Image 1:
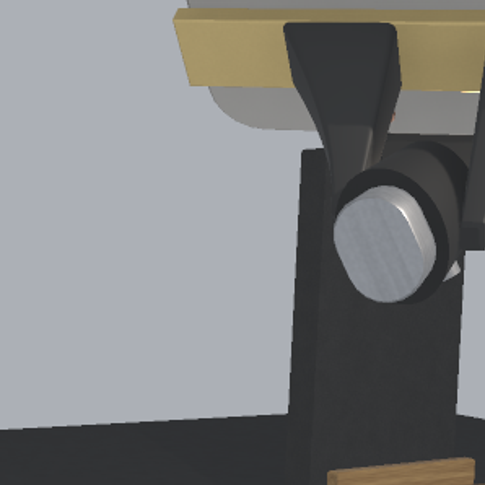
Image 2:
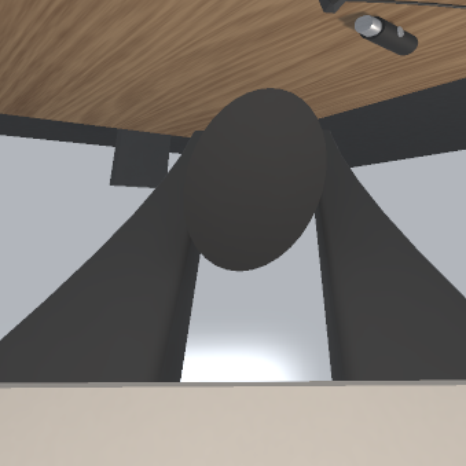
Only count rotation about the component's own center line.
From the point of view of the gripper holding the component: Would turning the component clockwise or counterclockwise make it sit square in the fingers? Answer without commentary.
counterclockwise
